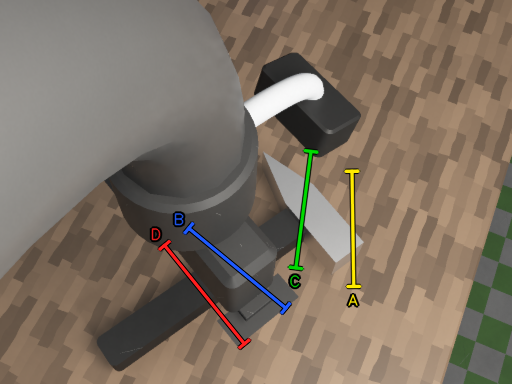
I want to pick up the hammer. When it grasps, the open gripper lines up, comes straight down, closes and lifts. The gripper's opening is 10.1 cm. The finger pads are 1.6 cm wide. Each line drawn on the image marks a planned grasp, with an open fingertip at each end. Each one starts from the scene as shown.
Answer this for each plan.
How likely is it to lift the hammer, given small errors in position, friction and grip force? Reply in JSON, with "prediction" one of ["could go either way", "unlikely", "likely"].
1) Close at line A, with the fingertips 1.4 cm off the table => {"prediction": "unlikely"}
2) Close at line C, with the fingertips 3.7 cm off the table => {"prediction": "unlikely"}
